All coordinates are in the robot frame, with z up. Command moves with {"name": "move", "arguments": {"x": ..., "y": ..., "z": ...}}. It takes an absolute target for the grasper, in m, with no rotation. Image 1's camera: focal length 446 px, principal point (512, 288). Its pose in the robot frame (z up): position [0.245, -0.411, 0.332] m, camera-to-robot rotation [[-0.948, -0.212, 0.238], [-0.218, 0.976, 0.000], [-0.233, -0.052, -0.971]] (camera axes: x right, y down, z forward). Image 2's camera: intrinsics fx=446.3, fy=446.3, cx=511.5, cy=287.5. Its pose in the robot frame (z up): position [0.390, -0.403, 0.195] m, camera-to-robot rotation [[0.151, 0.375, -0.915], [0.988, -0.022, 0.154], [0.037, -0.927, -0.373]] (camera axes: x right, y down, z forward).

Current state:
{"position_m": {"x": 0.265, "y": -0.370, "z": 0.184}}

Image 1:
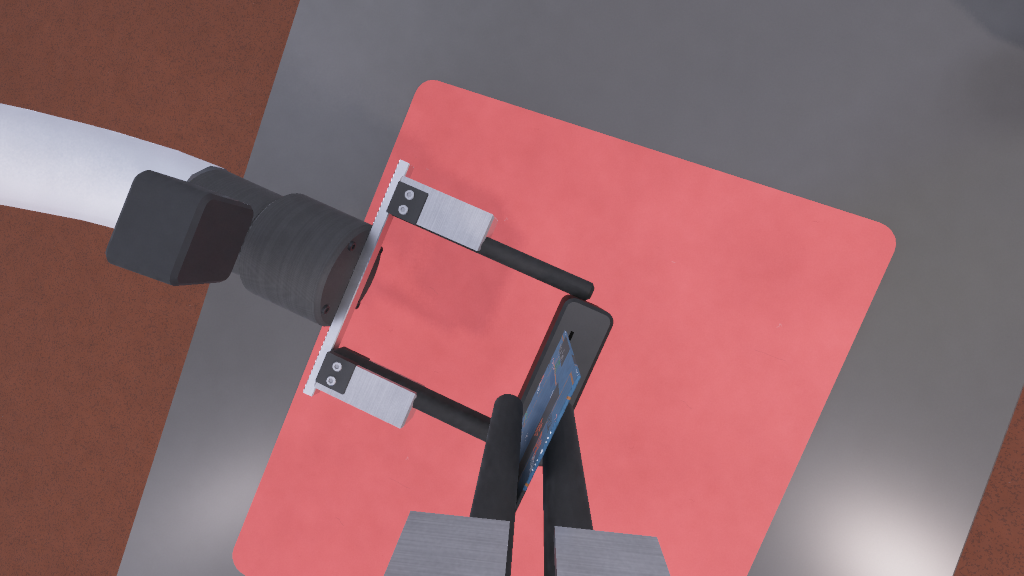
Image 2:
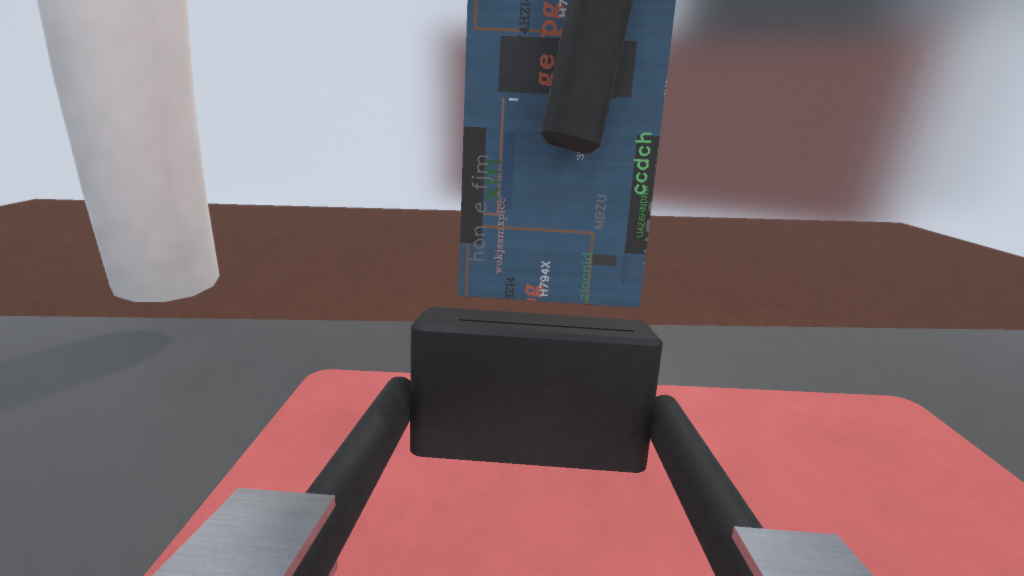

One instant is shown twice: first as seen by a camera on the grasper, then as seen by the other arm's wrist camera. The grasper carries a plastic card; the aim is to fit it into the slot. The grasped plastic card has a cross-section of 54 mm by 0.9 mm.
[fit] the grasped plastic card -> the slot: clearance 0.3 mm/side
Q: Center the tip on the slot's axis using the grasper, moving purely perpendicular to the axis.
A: {"name": "move", "arguments": {"x": 0.261, "y": -0.369, "z": 0.183}}
